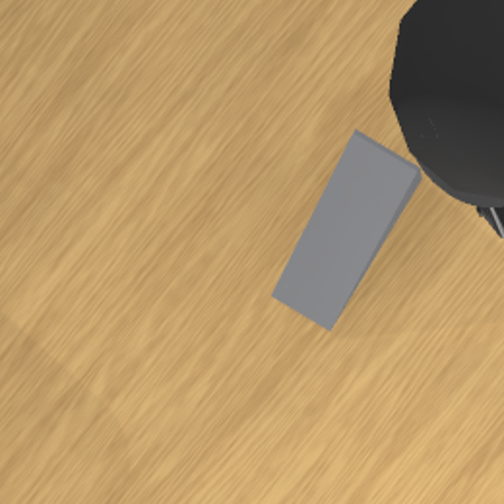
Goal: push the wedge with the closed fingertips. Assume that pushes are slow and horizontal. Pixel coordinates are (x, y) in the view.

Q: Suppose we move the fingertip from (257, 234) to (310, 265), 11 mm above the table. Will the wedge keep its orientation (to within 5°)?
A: No
